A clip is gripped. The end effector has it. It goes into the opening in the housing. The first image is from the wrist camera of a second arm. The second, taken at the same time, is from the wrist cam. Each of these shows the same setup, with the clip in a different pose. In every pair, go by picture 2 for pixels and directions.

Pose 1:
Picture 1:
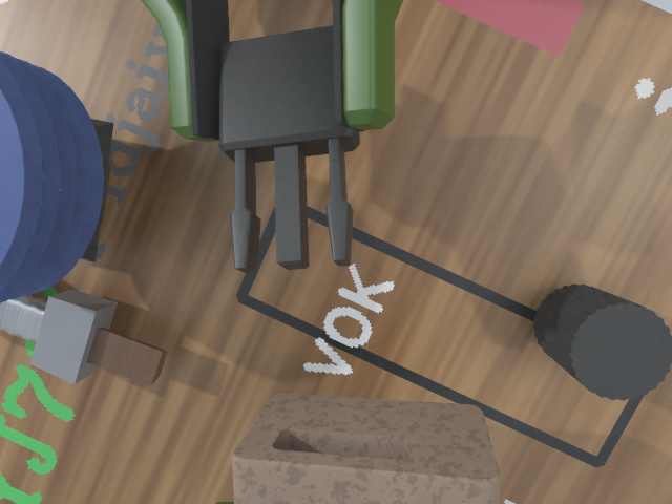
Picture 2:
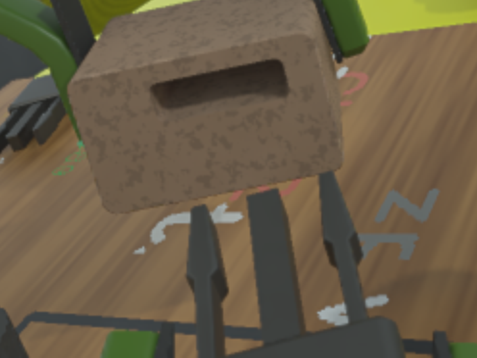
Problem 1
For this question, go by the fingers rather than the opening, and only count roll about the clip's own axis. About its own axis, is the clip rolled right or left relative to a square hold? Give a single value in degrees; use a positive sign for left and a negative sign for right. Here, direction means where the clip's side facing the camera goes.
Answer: 13

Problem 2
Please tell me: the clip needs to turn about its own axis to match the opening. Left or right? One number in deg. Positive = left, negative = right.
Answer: -1

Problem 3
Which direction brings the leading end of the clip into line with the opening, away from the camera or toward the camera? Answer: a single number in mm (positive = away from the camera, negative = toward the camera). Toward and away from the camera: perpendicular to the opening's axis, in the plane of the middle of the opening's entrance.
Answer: -0.5

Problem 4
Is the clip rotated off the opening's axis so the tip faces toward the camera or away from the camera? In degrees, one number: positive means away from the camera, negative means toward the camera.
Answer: -15

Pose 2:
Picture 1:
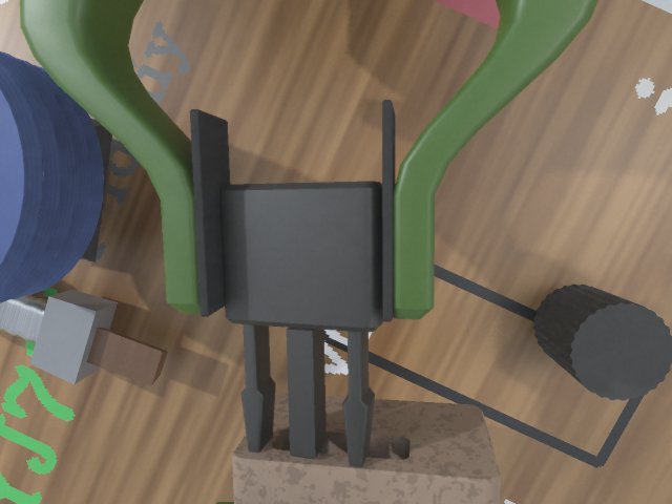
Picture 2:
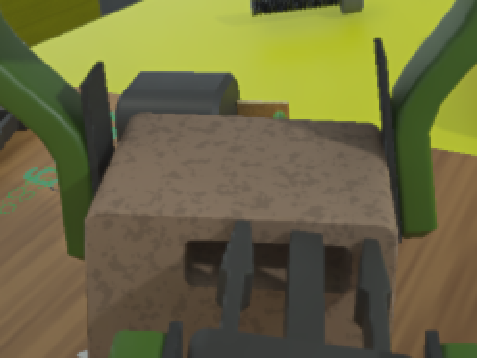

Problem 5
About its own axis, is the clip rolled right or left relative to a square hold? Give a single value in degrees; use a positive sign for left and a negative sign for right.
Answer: -7

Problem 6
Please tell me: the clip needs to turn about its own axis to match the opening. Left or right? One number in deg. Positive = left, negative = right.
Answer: 6

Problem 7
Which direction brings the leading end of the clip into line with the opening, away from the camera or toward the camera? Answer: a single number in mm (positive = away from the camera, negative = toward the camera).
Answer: 3.3

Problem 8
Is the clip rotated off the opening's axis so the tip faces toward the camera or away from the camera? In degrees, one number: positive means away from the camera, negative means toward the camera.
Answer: 0

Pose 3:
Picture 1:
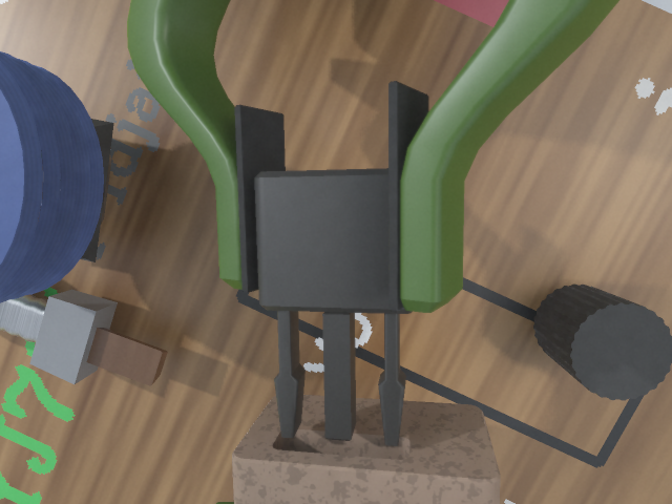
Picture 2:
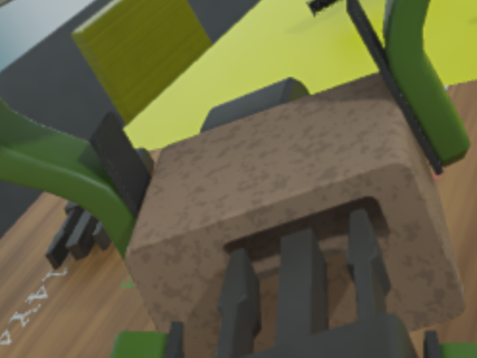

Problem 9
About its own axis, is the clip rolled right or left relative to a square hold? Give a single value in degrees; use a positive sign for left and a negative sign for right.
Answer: 22

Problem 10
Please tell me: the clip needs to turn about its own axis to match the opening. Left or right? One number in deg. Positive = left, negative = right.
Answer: 0

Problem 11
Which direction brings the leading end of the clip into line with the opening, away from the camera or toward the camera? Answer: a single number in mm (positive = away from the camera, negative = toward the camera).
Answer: 0.3

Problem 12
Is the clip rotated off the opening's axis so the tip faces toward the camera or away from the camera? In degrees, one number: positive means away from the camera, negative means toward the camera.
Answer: 0

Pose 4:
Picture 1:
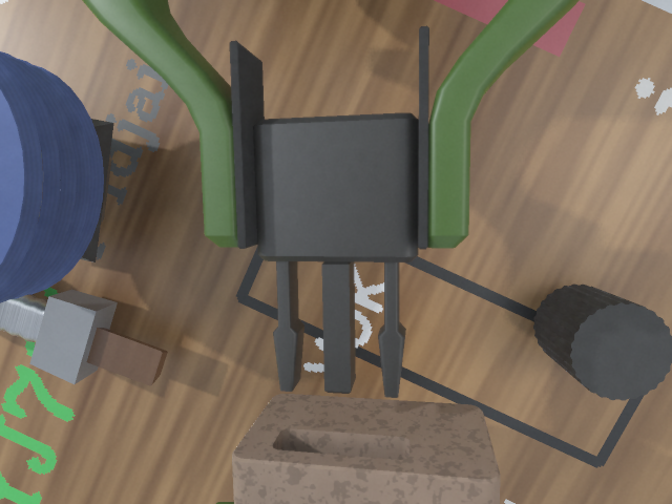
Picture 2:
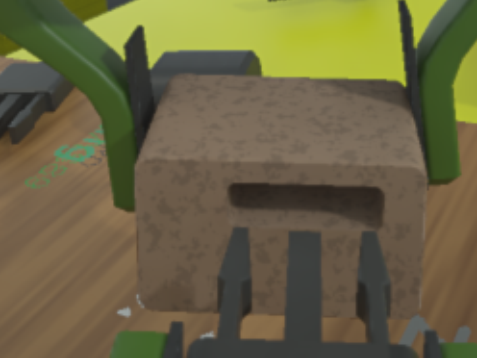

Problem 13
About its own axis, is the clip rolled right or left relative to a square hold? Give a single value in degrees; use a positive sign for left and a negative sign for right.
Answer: 0

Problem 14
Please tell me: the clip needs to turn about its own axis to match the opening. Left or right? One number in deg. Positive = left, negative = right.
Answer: 0

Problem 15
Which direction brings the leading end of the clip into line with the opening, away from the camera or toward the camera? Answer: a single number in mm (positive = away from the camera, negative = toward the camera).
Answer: 0.0

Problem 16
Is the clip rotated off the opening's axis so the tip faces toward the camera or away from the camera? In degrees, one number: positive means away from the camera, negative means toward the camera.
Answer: 0

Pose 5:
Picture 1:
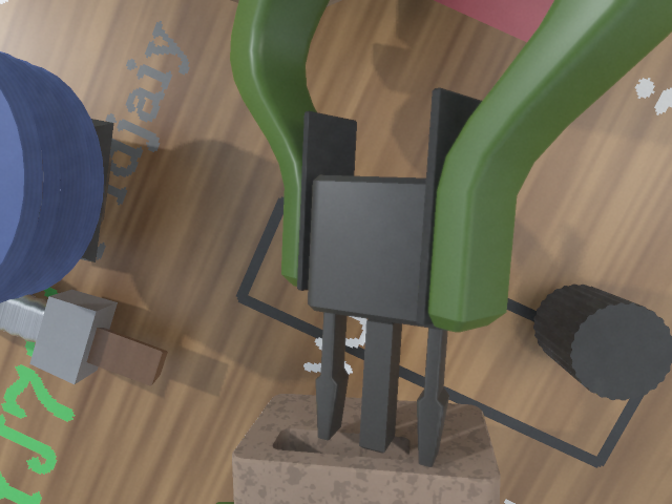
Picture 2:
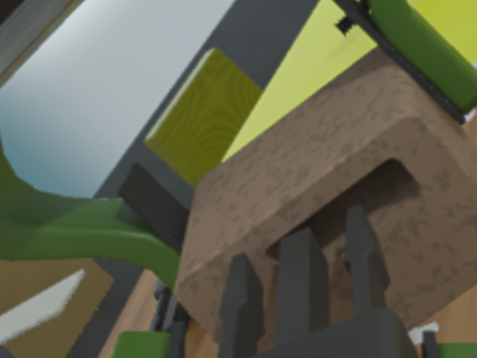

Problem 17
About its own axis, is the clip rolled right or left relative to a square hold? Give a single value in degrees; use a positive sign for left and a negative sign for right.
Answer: 26

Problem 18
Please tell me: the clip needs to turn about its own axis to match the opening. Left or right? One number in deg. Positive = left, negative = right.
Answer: 13

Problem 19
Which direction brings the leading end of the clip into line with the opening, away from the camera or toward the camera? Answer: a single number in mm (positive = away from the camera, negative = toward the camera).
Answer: -3.0

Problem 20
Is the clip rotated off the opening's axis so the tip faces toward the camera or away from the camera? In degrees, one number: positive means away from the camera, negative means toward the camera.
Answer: -3

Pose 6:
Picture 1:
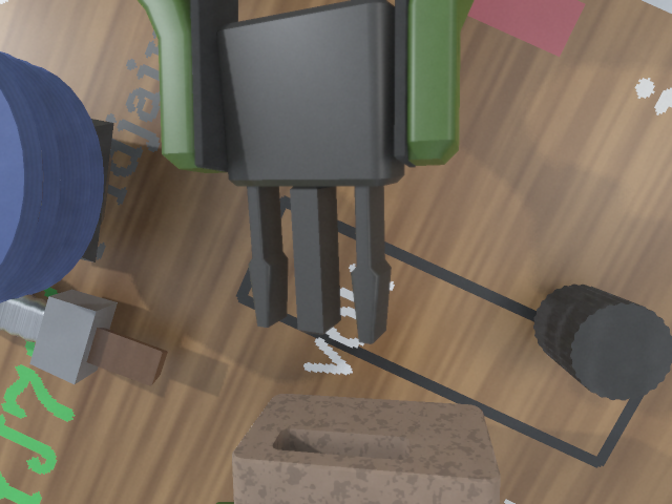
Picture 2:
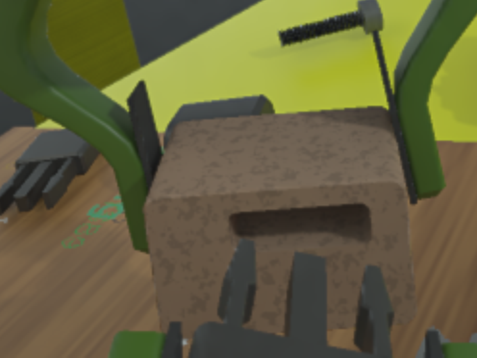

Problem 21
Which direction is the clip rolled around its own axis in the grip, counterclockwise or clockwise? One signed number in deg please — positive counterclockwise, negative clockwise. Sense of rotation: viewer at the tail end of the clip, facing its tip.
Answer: -10

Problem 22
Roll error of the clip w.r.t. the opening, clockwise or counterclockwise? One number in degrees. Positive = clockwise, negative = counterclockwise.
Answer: 16

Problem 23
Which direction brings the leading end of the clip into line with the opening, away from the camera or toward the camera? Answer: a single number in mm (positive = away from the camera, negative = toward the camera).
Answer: 6.8

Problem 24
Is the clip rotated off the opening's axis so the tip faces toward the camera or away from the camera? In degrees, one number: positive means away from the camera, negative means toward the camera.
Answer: 5
